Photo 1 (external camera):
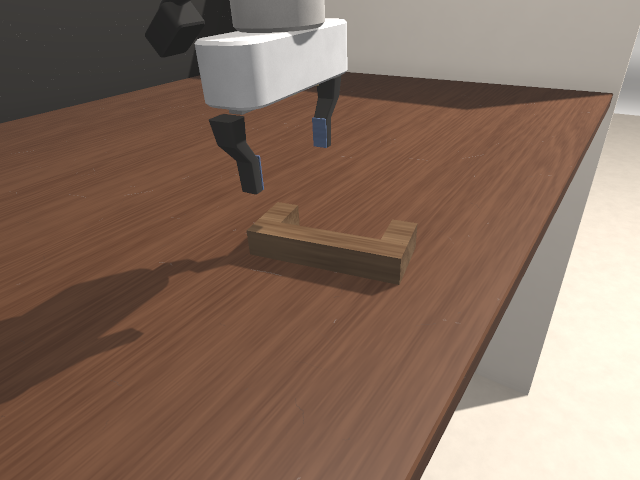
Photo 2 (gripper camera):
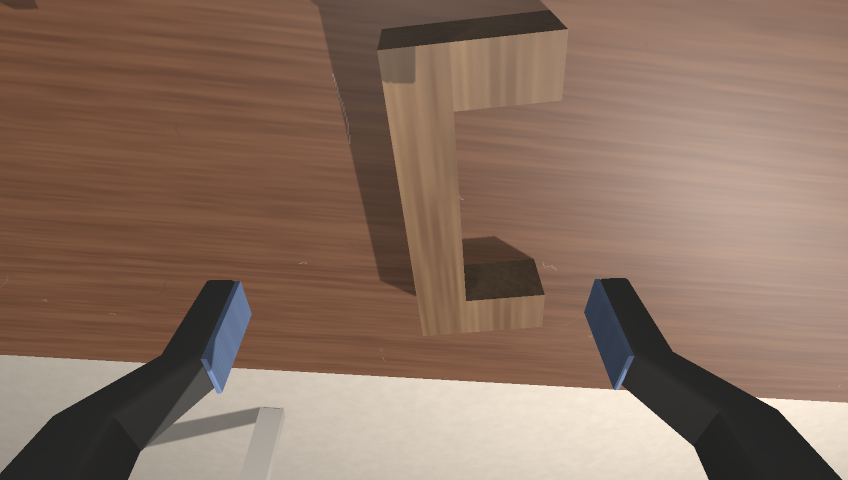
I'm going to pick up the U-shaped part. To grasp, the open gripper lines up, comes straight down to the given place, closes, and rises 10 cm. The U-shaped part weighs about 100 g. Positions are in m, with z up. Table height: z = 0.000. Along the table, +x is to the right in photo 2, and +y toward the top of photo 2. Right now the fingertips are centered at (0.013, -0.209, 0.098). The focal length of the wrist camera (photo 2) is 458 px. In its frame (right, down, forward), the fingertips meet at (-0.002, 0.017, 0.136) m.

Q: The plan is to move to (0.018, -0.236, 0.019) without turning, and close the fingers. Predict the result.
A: It's held firmly, and lifts cleanly.

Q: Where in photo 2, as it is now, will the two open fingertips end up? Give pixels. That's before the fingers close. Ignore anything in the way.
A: (319, 216) and (536, 215)

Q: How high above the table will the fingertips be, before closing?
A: 0.019 m

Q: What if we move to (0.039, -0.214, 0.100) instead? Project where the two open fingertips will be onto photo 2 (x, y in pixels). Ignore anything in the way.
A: (334, 315) and (670, 313)

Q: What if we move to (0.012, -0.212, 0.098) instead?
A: (245, 304) and (583, 302)
